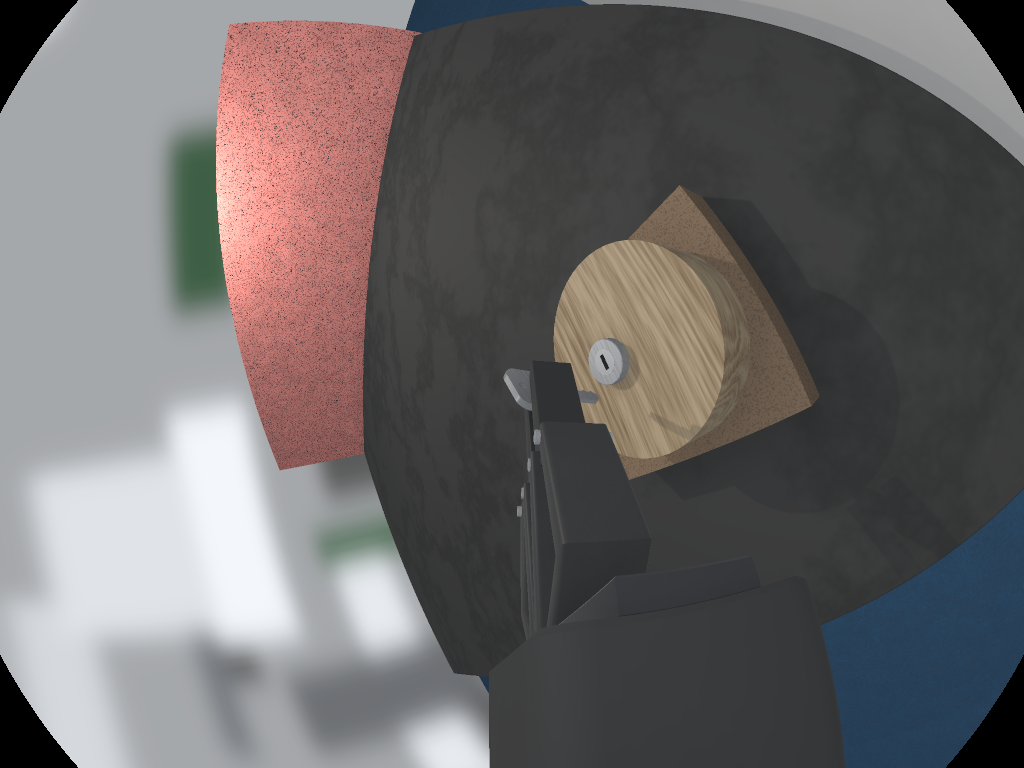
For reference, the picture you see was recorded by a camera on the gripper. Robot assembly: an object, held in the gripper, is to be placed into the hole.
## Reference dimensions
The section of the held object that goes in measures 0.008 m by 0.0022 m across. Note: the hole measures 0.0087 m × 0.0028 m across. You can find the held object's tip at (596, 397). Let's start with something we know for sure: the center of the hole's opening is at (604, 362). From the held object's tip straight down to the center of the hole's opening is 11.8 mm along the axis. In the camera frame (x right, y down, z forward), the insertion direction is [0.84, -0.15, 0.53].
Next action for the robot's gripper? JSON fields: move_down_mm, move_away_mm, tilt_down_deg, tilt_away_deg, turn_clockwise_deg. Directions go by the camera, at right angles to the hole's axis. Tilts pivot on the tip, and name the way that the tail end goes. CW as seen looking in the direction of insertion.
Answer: {"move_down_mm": -17.4, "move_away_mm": 0.9, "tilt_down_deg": 14, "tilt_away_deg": 2, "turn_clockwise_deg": 27}
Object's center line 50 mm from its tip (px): (514, 387)
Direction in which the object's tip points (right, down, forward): [0.85, 0.11, 0.52]
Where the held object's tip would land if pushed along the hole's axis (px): (612, 393)
